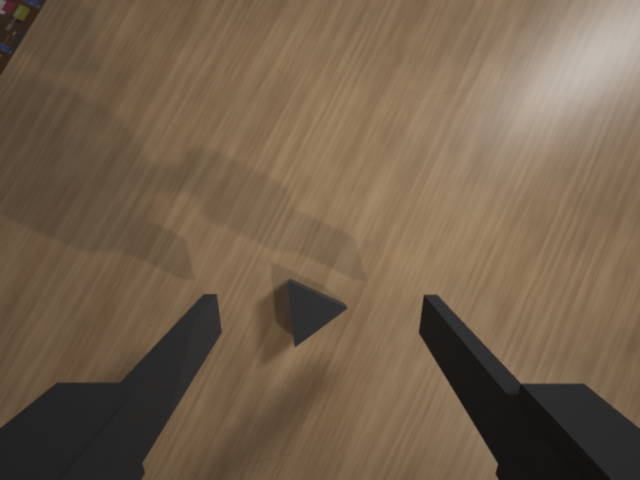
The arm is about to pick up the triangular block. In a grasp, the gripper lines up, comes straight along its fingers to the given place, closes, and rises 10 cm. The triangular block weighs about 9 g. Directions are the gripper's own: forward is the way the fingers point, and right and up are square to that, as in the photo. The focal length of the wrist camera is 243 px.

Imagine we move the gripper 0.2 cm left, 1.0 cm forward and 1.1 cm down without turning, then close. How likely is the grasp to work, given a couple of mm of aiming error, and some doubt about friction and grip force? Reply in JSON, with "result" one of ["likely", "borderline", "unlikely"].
{"result": "unlikely"}
